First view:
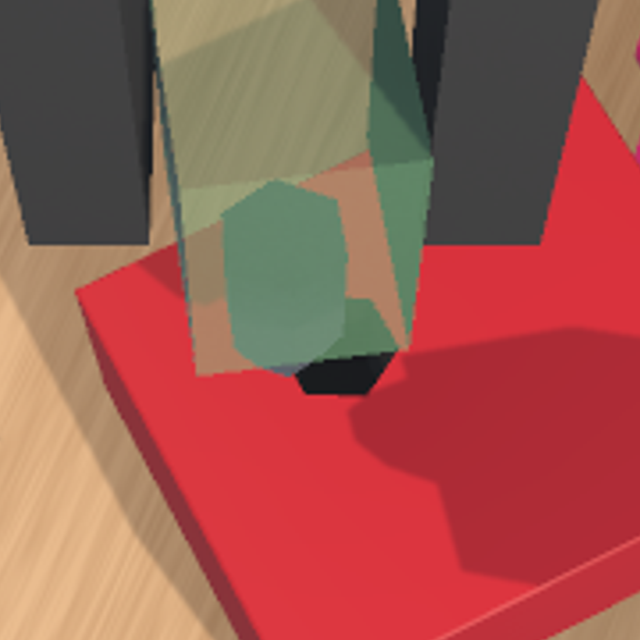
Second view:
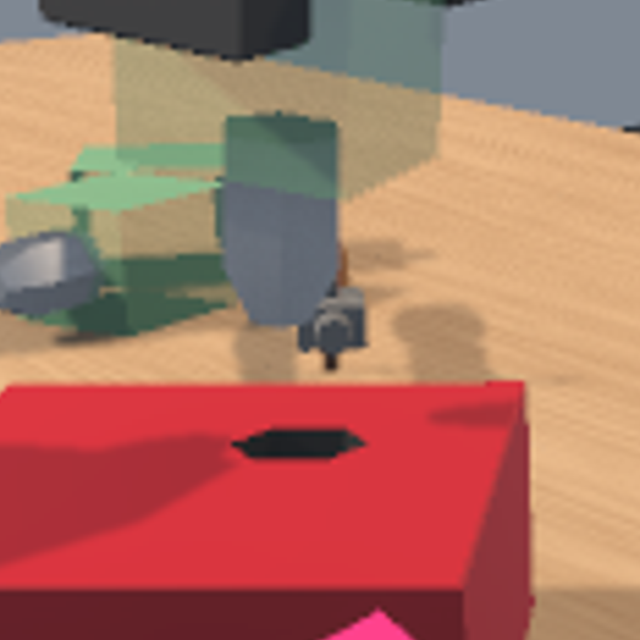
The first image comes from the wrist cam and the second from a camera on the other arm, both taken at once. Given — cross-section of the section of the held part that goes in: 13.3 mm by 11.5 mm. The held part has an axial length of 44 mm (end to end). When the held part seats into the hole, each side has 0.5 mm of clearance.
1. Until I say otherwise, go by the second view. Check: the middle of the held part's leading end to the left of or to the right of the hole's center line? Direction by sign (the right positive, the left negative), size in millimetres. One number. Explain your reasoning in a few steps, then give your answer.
Bottom at (279, 316), hole at (299, 443)
Gap along the axis ≈ 11.3 mm
Pushed straight in, it lands at (286, 421)
Its miss has a component of 11.3 px to the left
Scale that way ≈ 9.69 px/mm
Offset = 11.3 / 9.69 = 1.2 mm
Answer: -1.2
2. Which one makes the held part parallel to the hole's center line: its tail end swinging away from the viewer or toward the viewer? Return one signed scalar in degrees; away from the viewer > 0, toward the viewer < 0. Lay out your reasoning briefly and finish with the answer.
If it were straight, the held part would be seen about 77° from end-on
It's seen about 71° from end-on
Its tail end leans 77 - 71 = 6° toward the viewer, so its bottom points away from the viewer
Answer: +6
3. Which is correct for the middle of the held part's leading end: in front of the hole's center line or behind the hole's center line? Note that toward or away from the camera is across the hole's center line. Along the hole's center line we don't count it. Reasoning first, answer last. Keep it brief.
The second view: bottom at (279, 316), hole at (299, 443)
The first view: bottom at (284, 349), hole at (338, 346)
Let g be the gap along the axis, d the offset away from the second view's camera, and s the offset to the right in the second view
s ≈ -1.2 mm
In the second view it looks 13.3 mm out along the axis: 0.96 g + 0.28 d = 13.3
In the first view it looks -5.9 mm across the axis (right is positive): -0.78 d - 0.62 s = -5.9
Solving: g = 11.4 mm, d = 8.5 mm
Answer: Behind
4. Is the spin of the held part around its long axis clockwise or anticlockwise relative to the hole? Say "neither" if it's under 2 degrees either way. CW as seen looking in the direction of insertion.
Clockwise
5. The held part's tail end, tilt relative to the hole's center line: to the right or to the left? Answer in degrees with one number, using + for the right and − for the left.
+4
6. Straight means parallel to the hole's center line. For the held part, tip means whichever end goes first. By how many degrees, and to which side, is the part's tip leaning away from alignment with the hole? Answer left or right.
4 degrees, left
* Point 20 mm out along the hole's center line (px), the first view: (338, 256)
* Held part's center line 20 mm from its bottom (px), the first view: (284, 233)
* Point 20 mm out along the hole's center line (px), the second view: (286, 251)
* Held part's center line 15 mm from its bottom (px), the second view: (280, 176)
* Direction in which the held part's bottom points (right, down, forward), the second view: [-0.07, 0.90, 0.43]
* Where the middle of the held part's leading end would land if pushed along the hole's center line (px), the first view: (287, 395)
